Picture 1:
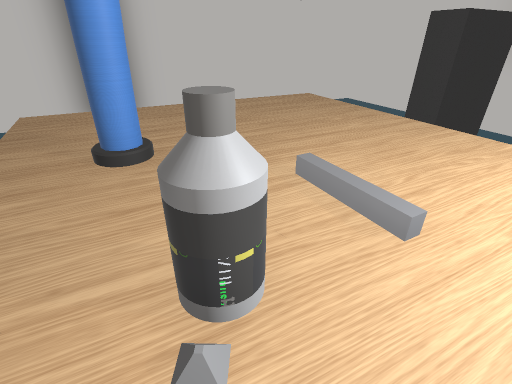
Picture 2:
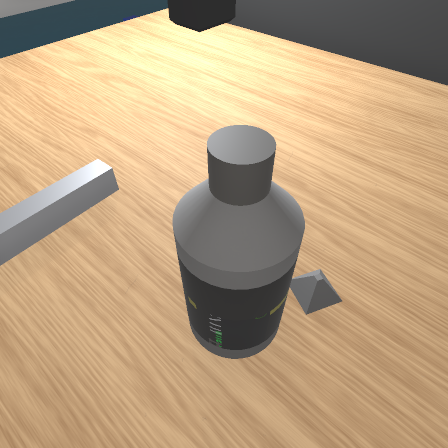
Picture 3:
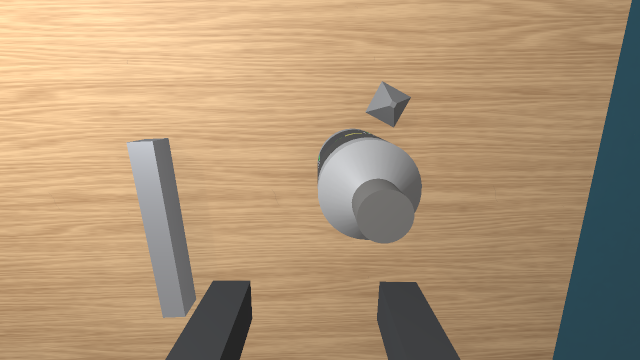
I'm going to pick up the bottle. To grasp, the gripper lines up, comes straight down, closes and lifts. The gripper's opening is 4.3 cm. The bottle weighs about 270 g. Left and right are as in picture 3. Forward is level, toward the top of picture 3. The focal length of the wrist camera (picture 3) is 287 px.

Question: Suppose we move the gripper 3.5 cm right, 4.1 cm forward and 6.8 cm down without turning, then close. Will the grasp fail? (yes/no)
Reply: yes

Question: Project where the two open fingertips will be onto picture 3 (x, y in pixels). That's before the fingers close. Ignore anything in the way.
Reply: (341, 149) and (420, 151)
